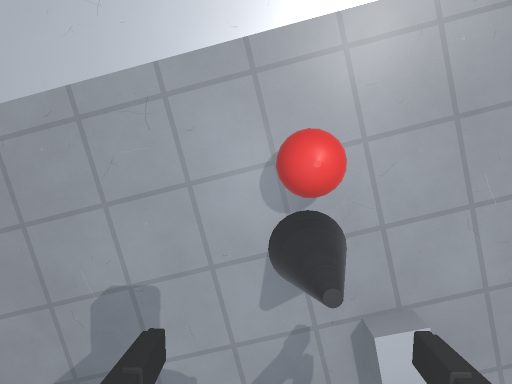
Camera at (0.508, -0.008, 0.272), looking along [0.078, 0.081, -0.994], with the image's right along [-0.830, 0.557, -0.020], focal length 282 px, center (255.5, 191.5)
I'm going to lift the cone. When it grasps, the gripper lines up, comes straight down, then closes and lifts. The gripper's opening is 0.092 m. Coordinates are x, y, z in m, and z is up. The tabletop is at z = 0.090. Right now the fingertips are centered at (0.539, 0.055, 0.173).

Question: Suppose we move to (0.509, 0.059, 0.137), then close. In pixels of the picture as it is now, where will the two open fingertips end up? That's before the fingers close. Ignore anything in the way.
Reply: (242, 273) and (430, 274)

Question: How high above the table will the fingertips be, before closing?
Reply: 0.047 m

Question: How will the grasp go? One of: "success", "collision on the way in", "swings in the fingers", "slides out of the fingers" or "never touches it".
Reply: success

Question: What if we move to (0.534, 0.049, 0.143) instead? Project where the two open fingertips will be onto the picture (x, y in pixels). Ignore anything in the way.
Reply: (188, 289) and (381, 291)

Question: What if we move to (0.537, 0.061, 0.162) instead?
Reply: (185, 337) and (408, 340)

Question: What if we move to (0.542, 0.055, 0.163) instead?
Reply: (166, 333) and (391, 336)

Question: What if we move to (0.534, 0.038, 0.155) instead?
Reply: (166, 280) and (379, 282)

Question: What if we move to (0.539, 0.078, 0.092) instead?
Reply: (226, 292) and (365, 293)

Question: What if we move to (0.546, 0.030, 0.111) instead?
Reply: (165, 249) and (321, 250)

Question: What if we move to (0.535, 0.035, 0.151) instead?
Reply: (162, 274) and (369, 275)
